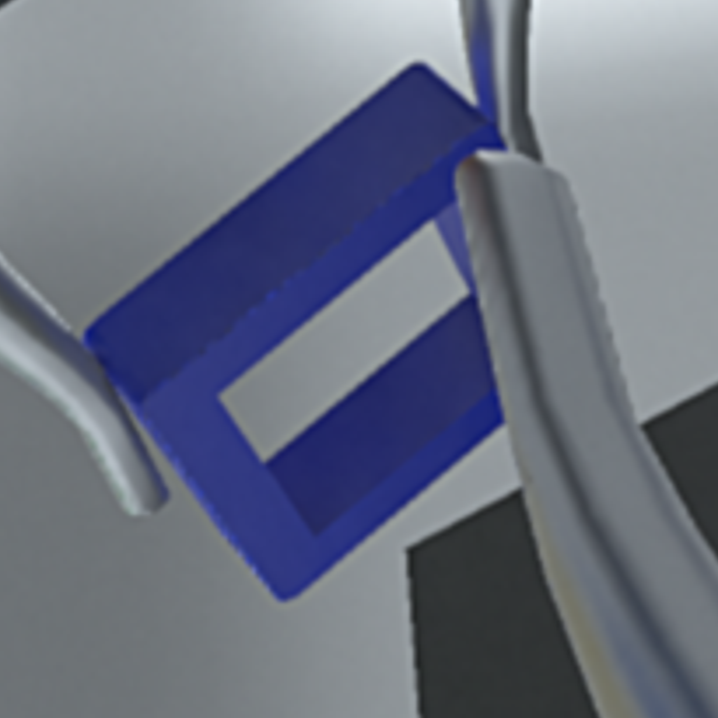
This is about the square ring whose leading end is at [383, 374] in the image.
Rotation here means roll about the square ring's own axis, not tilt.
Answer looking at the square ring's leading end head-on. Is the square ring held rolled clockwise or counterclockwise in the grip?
Counterclockwise

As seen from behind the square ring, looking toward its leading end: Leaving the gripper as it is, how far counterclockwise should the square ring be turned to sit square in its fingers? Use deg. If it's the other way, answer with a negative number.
5

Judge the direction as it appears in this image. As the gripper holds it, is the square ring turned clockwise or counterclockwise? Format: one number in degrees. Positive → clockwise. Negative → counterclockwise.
-5
